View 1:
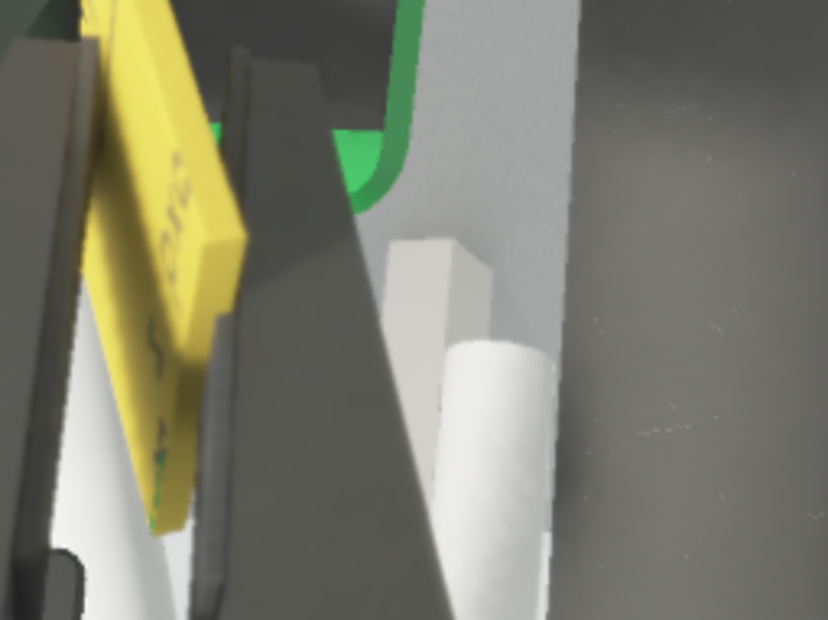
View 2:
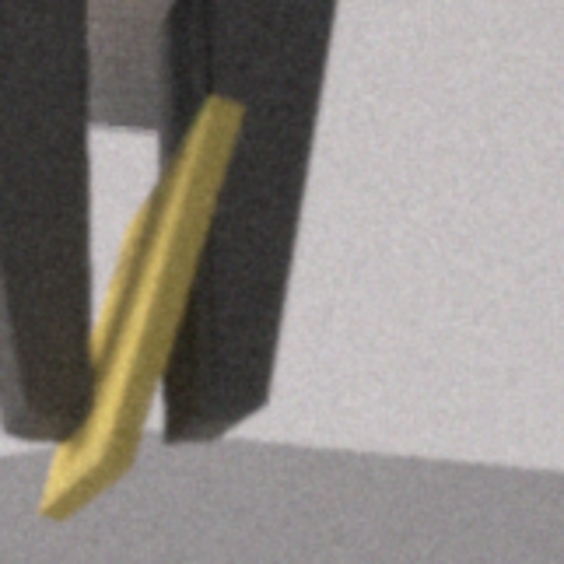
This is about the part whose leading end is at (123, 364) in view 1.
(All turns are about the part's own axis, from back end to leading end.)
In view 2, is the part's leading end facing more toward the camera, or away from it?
toward
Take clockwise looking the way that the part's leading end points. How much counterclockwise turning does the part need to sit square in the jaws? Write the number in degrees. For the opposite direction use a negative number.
-18
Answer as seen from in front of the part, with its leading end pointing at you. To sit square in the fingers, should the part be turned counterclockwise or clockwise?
counterclockwise
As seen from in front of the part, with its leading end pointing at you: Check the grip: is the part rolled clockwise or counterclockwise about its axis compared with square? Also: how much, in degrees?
clockwise, 18 degrees
